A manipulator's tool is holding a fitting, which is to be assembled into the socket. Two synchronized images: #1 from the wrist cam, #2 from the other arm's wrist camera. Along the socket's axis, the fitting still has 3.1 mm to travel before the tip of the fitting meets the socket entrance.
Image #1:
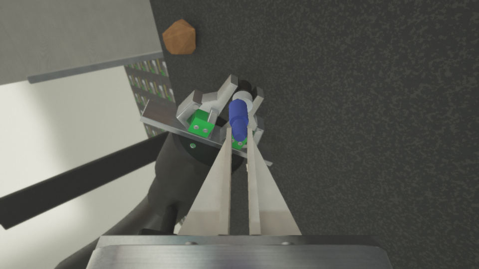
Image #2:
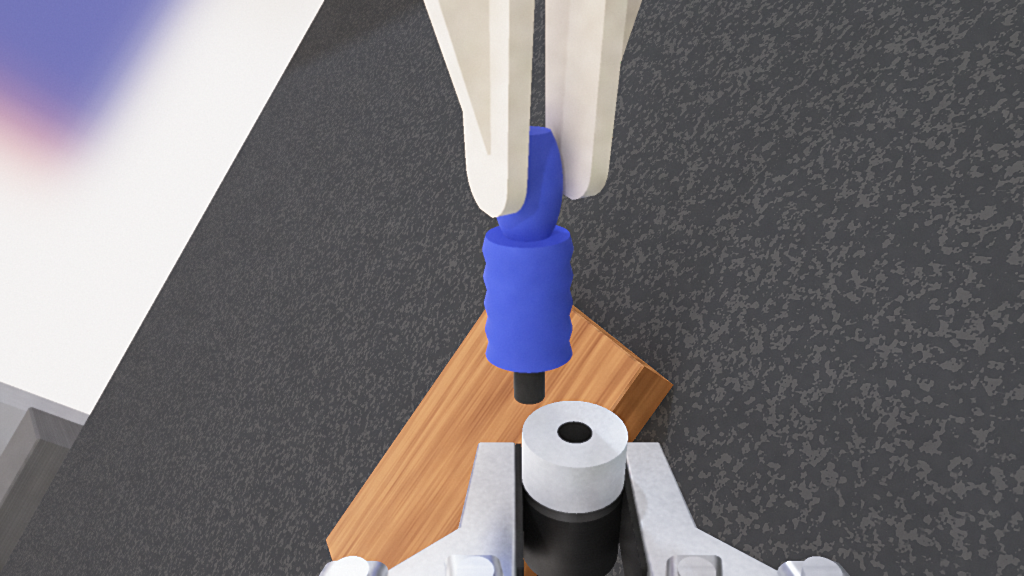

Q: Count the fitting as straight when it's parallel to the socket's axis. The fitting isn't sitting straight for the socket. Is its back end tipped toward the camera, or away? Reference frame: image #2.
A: Away
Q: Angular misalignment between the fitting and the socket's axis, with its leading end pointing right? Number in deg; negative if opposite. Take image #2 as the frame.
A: +1
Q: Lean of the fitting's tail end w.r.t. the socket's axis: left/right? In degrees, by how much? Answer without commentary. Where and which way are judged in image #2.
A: 1° left
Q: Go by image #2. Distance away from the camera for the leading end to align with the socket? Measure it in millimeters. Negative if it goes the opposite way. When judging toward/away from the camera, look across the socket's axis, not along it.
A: -3.7
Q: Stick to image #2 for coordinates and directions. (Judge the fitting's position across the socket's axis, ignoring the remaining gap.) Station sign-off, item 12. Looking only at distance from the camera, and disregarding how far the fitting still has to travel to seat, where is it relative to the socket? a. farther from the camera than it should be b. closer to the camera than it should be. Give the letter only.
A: a
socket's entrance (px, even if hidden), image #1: (242, 105)
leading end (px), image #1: (237, 101)
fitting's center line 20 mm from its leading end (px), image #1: (238, 118)
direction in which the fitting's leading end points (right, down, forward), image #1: [-0.04, -0.65, 0.76]
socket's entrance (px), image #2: (574, 432)
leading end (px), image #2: (529, 397)
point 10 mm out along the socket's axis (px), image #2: (577, 373)
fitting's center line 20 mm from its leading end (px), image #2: (528, 265)
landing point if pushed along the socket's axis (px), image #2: (529, 414)
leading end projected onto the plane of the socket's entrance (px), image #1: (237, 98)
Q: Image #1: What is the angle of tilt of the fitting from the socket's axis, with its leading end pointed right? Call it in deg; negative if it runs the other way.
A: -2
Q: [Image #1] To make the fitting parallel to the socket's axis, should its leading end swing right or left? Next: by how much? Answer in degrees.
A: 2° right
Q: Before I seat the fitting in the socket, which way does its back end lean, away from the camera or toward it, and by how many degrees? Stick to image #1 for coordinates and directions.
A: Toward the camera, by 6 degrees.
